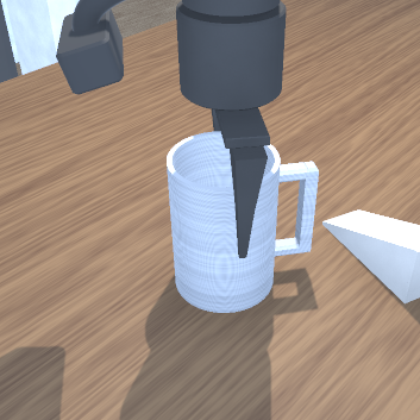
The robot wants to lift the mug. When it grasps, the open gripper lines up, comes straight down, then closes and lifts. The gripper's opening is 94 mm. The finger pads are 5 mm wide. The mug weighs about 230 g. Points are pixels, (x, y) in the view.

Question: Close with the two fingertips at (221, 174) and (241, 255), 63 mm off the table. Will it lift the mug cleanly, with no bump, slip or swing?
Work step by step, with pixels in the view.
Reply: Way in: clear.
The fingers overlap it by 41 mm from their tips.
Width at the pads: 72 mm
Once gripped, the pads press on it head-on.
Weight: about 230 g
Center of mass: (232, 228), 2 mm horizontally from the middle of where it's gripped
The pads can hold that.
Answer: Yes
